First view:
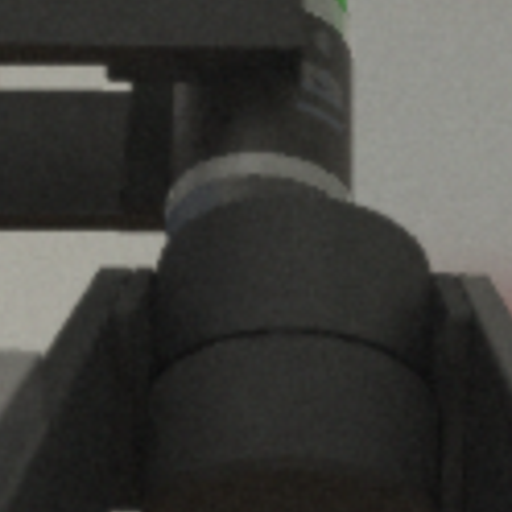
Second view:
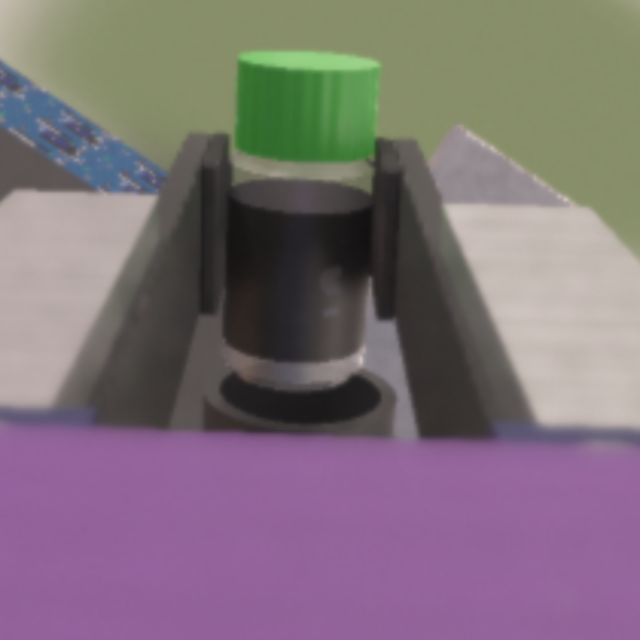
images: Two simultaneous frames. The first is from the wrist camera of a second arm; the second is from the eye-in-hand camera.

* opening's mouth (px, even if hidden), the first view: (293, 277)
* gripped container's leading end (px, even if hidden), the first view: (258, 247)
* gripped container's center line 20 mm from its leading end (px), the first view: (263, 102)
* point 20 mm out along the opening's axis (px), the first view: (296, 127)
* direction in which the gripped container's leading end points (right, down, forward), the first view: [-0.02, 0.84, -0.54]
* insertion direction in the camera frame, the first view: [-0.03, 0.84, -0.54]
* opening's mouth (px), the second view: (300, 390)
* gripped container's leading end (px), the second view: (291, 369)
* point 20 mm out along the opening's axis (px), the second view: (307, 259)
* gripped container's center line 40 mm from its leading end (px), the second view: (307, 89)
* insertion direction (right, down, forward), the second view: [-0.05, 0.97, 0.24]
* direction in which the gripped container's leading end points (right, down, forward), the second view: [-0.05, 0.97, 0.25]
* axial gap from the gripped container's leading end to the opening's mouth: 5 mm
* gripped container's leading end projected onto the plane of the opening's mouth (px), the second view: (289, 400)
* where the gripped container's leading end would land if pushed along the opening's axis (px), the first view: (257, 285)

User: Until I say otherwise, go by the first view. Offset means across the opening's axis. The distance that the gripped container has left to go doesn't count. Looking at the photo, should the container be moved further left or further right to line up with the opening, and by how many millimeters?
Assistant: Further right, 4 mm

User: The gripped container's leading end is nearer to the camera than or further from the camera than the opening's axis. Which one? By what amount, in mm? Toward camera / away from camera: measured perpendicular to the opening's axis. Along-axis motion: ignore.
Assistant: further, 2 mm
